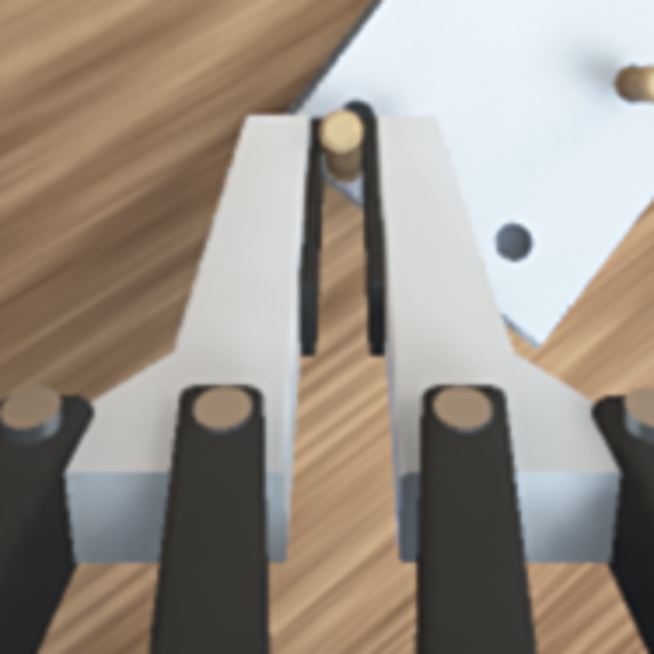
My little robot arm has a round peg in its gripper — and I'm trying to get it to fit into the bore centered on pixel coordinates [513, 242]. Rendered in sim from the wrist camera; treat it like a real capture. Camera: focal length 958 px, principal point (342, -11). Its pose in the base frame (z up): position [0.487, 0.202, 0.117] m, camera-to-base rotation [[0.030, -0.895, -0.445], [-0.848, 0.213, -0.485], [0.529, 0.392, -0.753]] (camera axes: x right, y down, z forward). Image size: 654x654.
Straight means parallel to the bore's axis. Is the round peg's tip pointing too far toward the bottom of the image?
Yes

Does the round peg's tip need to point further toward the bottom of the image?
No

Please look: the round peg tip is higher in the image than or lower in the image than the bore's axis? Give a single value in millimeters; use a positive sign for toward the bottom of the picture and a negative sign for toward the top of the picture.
-11.3

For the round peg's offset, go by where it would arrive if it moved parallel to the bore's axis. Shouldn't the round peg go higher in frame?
No

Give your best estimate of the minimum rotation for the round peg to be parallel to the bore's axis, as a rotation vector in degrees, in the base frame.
[-2, -11, 11]

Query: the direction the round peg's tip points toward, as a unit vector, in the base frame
[-0.72, -0.40, -0.56]

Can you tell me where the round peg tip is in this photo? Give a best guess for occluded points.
(344, 166)

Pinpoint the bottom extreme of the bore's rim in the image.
(513, 261)

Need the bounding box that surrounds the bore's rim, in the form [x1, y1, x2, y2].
[494, 222, 533, 261]

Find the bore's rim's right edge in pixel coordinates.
(533, 242)

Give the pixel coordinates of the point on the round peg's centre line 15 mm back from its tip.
(342, 148)

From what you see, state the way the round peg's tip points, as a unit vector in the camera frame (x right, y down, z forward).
[0.02, 0.34, 0.94]

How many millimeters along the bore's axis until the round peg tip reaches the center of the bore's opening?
Can't tell exactly when looking along the axis: about 0 to 11 mm. A look from the side would help.

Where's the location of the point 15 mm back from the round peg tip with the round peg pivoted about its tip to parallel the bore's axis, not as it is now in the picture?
(334, 176)

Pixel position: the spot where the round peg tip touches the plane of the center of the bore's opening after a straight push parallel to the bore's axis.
(346, 165)
